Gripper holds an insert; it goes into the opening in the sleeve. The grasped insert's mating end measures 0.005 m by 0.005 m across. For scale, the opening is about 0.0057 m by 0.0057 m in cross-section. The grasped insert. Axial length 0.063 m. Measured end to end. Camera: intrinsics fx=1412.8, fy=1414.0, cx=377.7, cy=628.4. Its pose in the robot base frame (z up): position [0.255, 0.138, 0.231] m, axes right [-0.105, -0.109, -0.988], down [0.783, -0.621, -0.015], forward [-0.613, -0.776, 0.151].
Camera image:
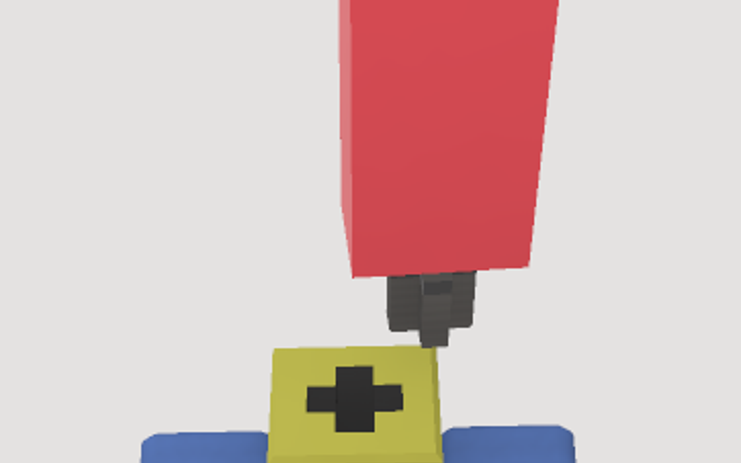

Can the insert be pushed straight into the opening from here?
Not yet. Turn the insert 5 degrees clockwise, as seen from its back end. Move the insert 4.5 mm to the left and 4.6 mm nearer to the camera. Then guide it straight in.
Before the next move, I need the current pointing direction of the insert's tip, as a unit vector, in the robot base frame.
[0.01, -0.99, 0.12]
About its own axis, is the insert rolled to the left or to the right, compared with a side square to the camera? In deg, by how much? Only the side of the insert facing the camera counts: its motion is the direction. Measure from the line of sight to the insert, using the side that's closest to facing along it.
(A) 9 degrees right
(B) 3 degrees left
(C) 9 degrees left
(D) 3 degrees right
A
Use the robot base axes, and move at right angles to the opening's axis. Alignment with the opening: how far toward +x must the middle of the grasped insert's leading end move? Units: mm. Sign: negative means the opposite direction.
+5.1
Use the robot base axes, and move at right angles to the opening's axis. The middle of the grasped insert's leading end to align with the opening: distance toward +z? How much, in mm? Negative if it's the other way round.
+3.9
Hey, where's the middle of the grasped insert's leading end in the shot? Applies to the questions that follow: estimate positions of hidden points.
(429, 321)
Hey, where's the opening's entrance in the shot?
(354, 398)
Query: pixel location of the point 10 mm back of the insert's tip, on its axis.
(435, 175)
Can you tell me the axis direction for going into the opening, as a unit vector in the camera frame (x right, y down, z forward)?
[0.02, 0.62, 0.79]
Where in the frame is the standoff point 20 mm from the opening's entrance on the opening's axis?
(341, 85)
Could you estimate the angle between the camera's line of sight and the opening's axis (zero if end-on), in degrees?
47 degrees
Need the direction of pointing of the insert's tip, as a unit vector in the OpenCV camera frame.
[-0.01, 0.62, 0.79]
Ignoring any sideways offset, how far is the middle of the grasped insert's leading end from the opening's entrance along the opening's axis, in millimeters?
1.8 mm
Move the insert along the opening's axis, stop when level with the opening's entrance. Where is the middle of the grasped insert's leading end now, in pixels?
(428, 345)
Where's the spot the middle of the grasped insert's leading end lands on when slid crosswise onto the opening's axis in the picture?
(353, 375)
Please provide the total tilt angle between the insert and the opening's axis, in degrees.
2 degrees
